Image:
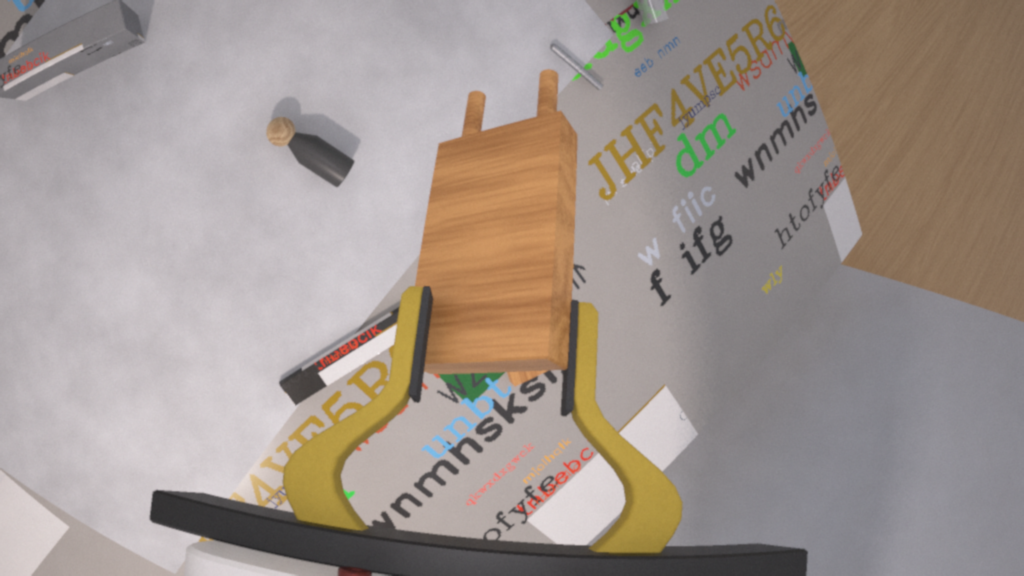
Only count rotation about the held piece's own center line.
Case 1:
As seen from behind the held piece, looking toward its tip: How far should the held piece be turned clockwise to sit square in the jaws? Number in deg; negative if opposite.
31
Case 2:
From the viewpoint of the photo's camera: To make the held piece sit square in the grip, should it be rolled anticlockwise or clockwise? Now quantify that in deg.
clockwise, 31 deg
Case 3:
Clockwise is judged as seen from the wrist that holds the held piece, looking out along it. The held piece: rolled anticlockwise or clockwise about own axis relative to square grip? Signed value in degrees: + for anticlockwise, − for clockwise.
31
